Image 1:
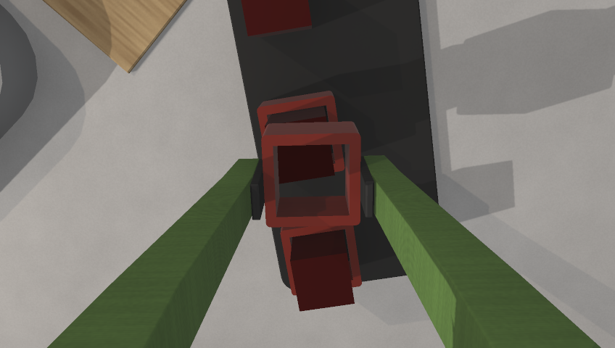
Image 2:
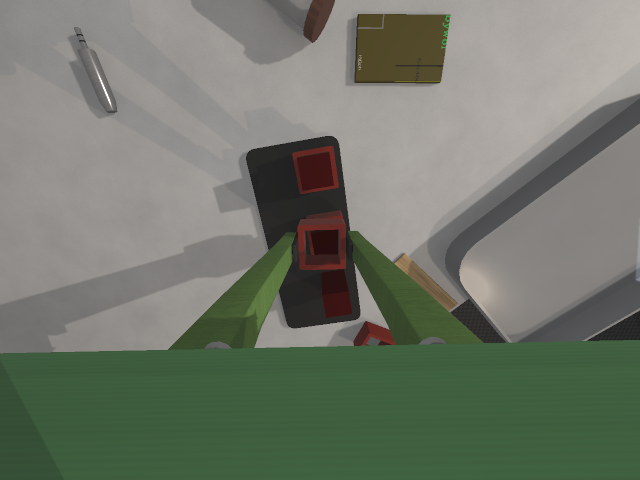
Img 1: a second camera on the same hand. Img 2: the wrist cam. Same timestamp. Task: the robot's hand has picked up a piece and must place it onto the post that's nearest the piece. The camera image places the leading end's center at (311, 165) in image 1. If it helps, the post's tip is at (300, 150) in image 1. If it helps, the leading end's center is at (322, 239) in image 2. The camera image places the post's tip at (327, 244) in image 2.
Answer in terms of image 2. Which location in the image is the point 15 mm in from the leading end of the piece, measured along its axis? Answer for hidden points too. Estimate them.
(322, 245)

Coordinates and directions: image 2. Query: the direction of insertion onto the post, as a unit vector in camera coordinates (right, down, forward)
[-0.01, -0.32, 0.95]

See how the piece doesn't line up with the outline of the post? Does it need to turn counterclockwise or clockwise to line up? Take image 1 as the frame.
counterclockwise

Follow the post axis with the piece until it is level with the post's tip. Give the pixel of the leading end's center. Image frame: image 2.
(322, 238)

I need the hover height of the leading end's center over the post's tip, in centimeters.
0.15 cm

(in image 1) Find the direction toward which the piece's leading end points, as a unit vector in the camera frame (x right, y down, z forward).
[0.00, -0.29, 0.96]

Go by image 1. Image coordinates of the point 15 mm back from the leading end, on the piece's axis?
(311, 177)

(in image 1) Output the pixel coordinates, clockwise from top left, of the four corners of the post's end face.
(264, 125), (325, 116), (335, 175), (275, 184)

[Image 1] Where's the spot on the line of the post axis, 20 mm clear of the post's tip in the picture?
(298, 164)

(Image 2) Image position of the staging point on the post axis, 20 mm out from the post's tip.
(328, 255)

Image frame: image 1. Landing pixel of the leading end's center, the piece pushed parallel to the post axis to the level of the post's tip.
(311, 163)

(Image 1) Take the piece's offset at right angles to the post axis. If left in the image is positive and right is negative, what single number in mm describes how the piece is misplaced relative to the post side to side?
-4.0 mm

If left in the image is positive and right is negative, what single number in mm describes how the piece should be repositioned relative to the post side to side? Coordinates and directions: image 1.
+4.0 mm

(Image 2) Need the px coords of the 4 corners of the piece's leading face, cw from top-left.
(299, 219), (343, 217), (343, 258), (301, 259)

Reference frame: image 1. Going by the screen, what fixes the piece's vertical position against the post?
Bring it higher

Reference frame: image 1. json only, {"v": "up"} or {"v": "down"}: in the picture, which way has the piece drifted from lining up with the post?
{"v": "down"}
